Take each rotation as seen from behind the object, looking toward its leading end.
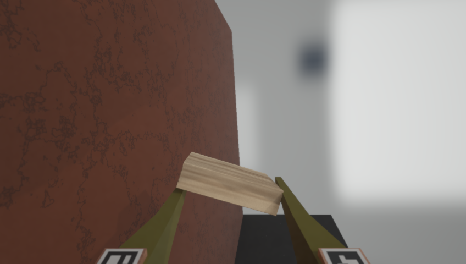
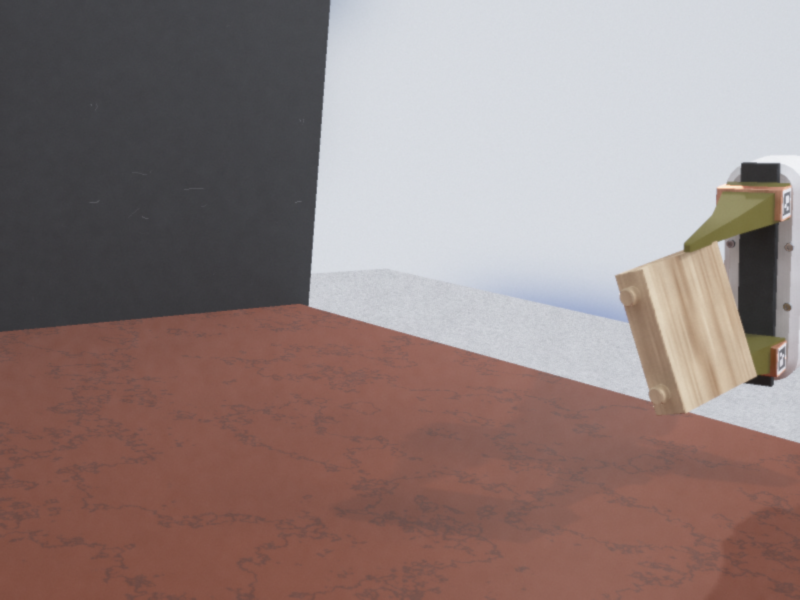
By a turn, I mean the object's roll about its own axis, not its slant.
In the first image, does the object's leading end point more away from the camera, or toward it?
away

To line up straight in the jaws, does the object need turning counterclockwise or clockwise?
counterclockwise

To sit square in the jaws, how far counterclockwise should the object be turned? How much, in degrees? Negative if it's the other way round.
+17.2
